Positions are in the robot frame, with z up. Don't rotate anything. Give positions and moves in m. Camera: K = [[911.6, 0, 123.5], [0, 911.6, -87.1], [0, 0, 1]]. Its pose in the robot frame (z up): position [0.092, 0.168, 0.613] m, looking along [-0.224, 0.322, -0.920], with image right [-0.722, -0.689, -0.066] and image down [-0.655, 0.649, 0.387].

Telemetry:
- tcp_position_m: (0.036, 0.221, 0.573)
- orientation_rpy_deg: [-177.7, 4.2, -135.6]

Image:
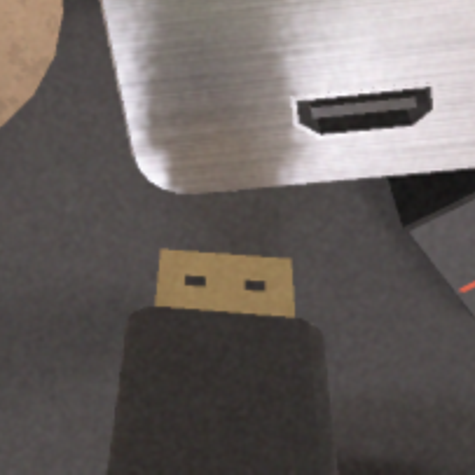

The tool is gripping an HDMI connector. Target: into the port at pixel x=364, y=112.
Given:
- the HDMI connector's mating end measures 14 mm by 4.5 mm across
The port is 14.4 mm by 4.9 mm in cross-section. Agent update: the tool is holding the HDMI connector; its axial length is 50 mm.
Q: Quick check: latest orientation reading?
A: [-177.7, 4.2, -135.6]
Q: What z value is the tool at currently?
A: 0.573 m
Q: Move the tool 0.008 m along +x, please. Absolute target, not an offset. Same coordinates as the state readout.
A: (0.044, 0.221, 0.573)
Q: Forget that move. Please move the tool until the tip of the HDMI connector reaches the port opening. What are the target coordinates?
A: (0.036, 0.199, 0.566)
